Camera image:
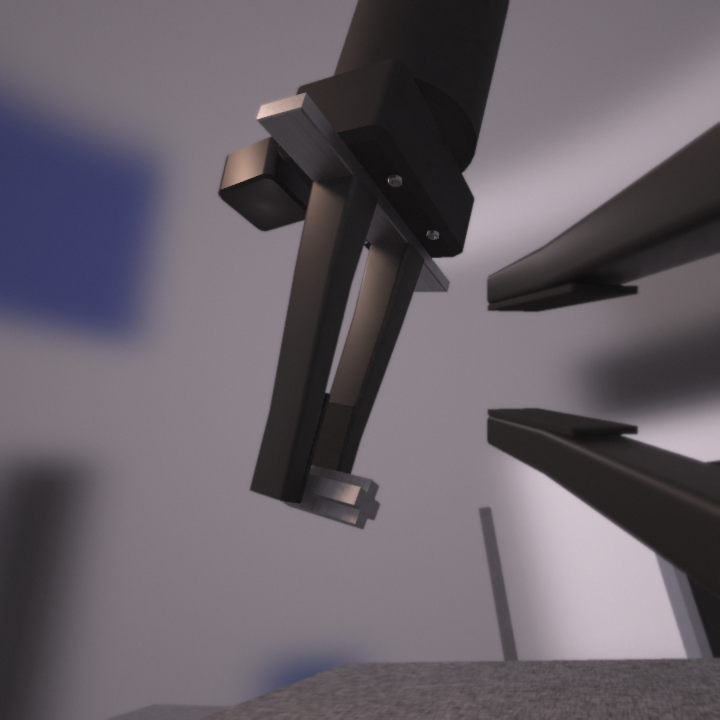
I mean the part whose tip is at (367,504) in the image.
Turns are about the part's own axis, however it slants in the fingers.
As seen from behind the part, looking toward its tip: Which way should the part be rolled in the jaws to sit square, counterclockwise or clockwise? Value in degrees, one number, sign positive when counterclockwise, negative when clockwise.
-15

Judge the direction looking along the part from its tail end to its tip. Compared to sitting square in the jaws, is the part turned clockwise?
no

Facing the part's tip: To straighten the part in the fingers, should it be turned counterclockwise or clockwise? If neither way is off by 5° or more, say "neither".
counterclockwise

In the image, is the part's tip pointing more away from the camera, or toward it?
toward

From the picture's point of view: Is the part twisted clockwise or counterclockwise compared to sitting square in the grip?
clockwise
